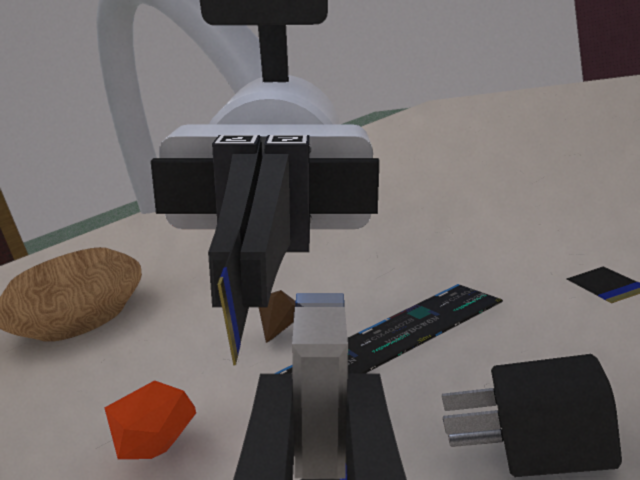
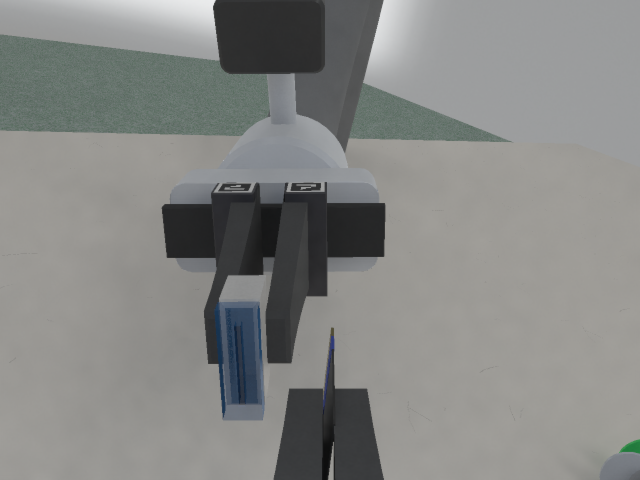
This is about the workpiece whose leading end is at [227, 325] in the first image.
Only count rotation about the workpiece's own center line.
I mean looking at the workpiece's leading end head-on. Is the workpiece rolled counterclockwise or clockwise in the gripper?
counterclockwise
